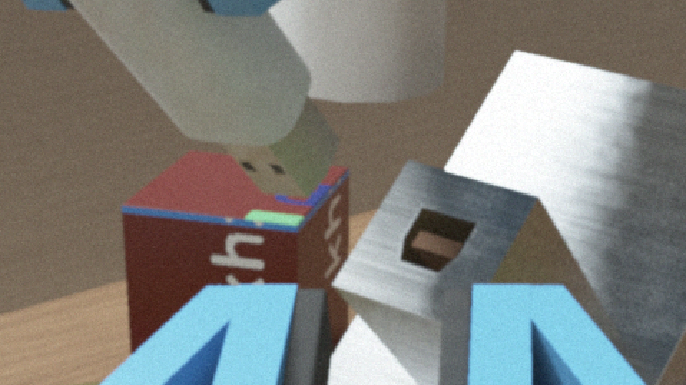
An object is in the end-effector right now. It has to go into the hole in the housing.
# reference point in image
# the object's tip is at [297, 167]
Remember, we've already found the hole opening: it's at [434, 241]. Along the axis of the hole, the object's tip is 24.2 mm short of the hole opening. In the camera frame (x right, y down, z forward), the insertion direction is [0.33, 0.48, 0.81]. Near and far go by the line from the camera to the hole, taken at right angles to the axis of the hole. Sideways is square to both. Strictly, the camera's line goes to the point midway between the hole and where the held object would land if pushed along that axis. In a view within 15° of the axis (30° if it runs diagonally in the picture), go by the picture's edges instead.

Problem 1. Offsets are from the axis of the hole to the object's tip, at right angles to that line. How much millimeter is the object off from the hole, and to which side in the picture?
7 mm to the left
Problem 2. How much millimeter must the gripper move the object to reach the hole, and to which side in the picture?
7 mm to the right
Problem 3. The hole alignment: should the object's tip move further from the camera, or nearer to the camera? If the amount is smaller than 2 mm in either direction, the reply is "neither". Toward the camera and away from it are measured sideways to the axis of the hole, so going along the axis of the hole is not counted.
neither
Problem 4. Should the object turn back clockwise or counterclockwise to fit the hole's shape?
clockwise
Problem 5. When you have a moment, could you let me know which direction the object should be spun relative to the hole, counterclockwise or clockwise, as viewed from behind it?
Clockwise
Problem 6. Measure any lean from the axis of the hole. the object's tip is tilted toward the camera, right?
no
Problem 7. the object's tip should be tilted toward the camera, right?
yes
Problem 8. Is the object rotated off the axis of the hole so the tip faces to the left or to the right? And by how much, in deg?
1° left
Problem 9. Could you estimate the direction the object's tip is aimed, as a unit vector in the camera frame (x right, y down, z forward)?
[0.29, 0.44, 0.85]
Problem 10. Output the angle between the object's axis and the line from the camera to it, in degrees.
42
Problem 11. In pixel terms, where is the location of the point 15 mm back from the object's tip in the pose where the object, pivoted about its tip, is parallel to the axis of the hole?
[229, 81]
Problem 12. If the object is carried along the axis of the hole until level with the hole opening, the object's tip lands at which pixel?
[389, 282]
